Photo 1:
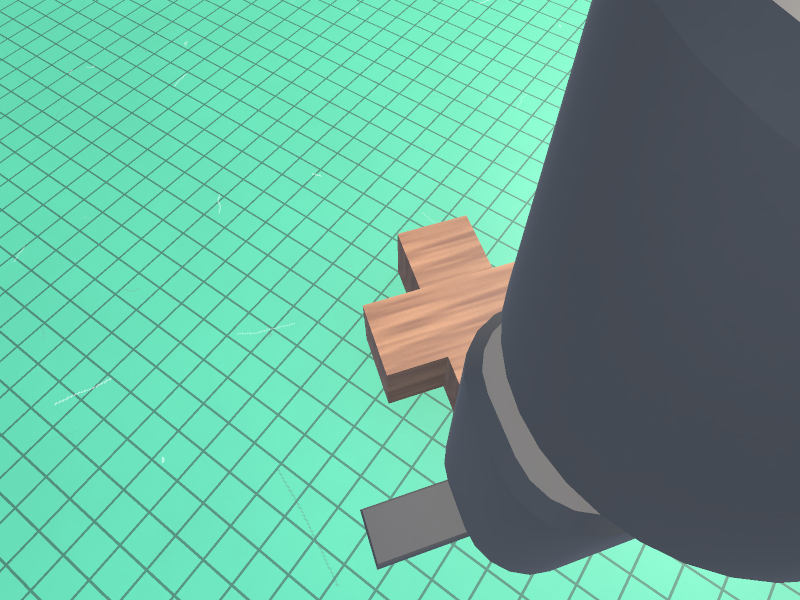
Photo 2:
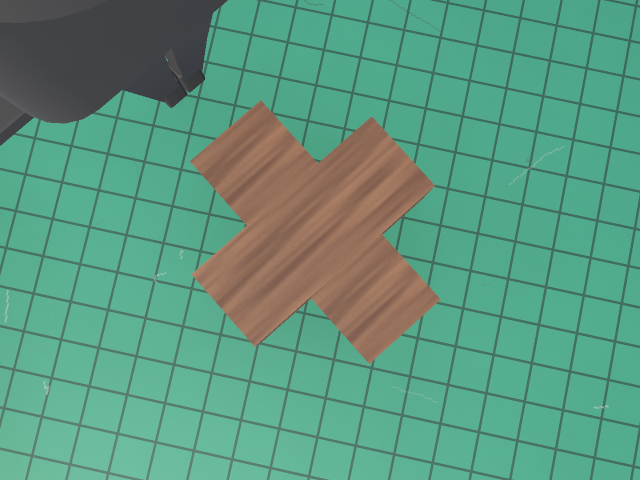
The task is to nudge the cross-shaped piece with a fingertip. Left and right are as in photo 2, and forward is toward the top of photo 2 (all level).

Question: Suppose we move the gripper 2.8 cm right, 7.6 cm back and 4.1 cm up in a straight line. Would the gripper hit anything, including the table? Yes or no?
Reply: Yes
